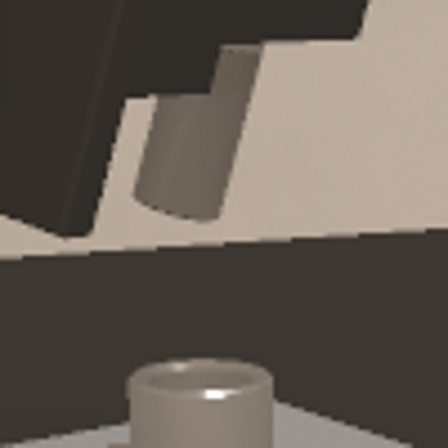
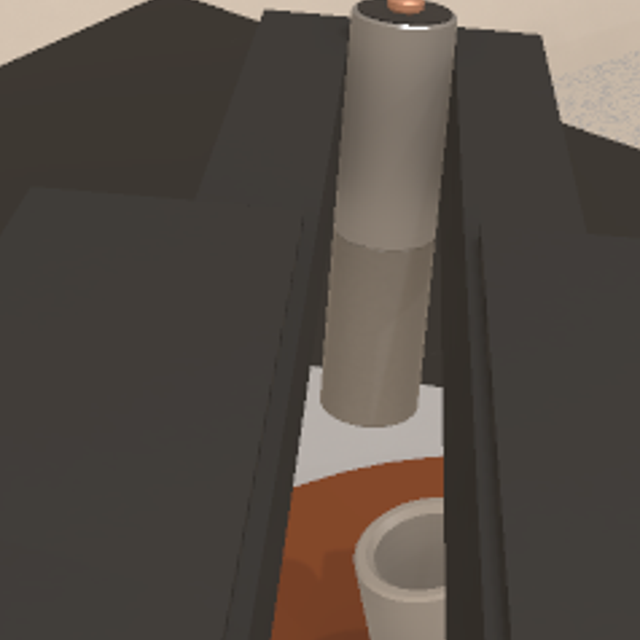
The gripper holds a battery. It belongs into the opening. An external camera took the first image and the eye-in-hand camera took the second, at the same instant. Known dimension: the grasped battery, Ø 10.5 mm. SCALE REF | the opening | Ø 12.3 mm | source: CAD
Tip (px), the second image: (368, 405)
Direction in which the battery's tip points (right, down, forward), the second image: [-0.10, 0.94, 0.33]

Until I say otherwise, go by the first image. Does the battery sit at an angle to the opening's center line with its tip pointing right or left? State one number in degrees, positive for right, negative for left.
-15.7

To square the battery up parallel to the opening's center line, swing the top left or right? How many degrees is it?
Left, 15.7°
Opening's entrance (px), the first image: (200, 375)
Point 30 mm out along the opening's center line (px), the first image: (194, 120)
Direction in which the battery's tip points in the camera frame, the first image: [-0.24, 0.96, 0.12]

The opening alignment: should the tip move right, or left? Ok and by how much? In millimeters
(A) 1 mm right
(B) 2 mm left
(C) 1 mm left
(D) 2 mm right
D
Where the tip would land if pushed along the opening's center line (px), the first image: (179, 369)
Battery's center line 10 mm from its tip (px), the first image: (196, 126)

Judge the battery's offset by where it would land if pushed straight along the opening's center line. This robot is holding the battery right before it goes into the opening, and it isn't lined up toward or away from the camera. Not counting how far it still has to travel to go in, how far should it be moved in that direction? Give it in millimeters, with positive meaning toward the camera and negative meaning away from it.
+3 mm

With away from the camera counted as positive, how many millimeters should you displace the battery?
-3 mm
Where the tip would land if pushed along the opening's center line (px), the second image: (395, 541)
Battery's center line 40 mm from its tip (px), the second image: (401, 48)
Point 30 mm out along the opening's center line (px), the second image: (386, 324)
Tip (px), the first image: (175, 208)
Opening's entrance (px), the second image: (427, 545)

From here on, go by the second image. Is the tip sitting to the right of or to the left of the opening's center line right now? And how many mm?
Left, 3 mm

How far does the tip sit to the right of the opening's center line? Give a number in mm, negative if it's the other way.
-3
